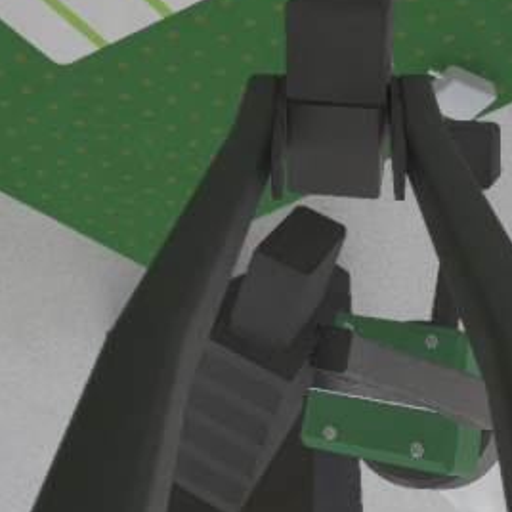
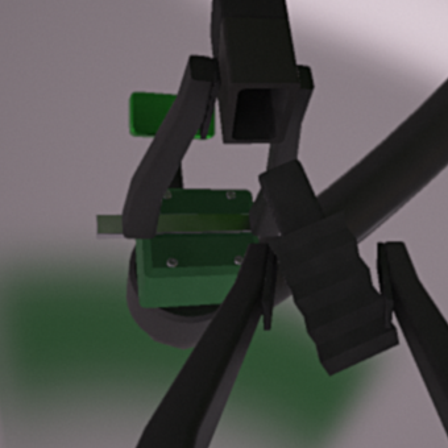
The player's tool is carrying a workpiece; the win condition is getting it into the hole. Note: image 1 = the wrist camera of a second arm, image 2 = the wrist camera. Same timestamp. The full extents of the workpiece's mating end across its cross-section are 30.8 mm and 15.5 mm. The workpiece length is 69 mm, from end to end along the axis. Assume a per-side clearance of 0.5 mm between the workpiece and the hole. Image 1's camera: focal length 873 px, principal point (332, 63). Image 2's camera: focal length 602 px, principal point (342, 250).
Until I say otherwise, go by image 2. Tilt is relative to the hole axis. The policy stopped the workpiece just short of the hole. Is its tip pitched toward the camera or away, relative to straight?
Its tip is pitched toward the camera.
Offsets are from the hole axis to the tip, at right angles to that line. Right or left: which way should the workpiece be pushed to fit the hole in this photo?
It should be pushed to the left.
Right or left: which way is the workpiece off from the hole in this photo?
It's off to the right.
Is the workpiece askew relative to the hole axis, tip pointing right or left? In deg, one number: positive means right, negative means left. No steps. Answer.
-15
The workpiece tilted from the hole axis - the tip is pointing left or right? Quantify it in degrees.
15° left
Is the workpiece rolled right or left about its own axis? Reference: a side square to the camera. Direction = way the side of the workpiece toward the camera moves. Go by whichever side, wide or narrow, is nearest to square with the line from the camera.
right
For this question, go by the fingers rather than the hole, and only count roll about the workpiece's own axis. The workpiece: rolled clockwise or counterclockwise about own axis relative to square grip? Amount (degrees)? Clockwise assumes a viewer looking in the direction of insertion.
2° clockwise
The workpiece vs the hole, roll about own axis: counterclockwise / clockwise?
counterclockwise
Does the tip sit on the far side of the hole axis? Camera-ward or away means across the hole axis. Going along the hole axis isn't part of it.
yes
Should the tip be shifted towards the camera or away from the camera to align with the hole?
towards
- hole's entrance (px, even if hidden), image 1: (342, 154)
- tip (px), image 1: (304, 237)
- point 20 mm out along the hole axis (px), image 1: (341, 218)
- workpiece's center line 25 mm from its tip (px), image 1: (274, 317)
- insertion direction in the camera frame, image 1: [0.01, -0.90, -0.44]
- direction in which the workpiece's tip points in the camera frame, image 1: [0.32, -0.89, -0.33]
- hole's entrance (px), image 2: (259, 115)
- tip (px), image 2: (279, 176)
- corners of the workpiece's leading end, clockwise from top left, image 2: (257, 174), (298, 157), (299, 178), (263, 193)
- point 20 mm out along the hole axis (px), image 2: (266, 169)
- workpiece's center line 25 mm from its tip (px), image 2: (308, 240)
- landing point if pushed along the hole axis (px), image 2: (274, 139)
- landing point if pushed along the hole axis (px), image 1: (303, 186)
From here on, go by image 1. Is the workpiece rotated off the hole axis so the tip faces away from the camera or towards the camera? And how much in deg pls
5° away
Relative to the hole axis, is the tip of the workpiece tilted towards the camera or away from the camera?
away
